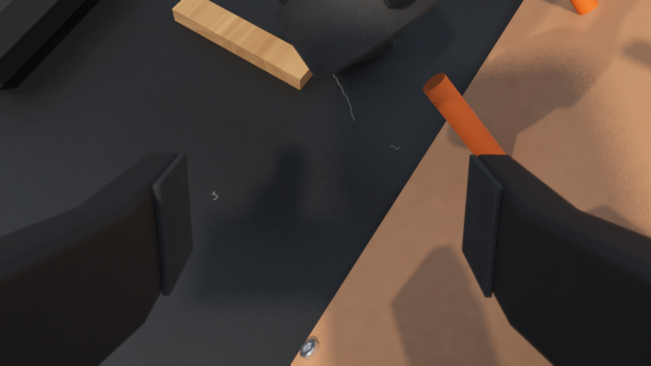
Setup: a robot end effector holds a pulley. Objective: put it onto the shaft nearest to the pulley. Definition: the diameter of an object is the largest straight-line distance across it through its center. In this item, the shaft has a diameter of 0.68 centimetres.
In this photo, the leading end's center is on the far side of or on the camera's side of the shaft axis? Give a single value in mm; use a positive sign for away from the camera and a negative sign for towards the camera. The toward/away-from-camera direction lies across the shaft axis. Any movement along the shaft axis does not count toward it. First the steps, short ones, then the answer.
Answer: Leading end at (388, 29), shaft at (433, 82)
Gap along the axis ≈ 17.6 mm
Pushed straight on, it lands at (428, 81)
Its miss has a component of 3.9 px away from the camera
Scale that way ≈ 1.41 px/mm
Offset = 3.9 / 1.41 = 2.8 mm
So: 2.8
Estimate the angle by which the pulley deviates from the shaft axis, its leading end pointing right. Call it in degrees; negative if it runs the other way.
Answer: -5
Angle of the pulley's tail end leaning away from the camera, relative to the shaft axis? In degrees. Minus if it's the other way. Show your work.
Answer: If it were straight, the pulley would be seen about 75° from end-on
It's seen about 84° from end-on
Its tail end leans 84 - 75 = 9° away from the camera, so its leading end points towards the camera
So: 9
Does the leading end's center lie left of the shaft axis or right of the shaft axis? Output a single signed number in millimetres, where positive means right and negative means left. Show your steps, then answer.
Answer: Leading end at (388, 29), shaft at (433, 82)
Gap along the axis ≈ 17.6 mm
Pushed straight on, it lands at (428, 81)
Its miss has a component of 3.3 px left
Scale that way ≈ 3.98 px/mm
Offset = 3.3 / 3.98 = 0.8 mm
So: -0.8
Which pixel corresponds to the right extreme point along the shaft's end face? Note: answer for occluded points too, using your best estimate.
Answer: (444, 73)
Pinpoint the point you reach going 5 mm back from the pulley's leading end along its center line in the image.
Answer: (377, 12)
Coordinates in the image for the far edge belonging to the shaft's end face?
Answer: (430, 78)
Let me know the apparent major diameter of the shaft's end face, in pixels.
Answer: 27
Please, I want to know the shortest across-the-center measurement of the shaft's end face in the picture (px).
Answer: 10
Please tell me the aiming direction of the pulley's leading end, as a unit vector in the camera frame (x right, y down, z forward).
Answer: [0.57, 0.78, 0.25]
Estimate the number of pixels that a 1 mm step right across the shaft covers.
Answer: 4.0
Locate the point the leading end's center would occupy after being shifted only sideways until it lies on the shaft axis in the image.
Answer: (392, 29)
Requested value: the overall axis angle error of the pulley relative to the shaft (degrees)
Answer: 10
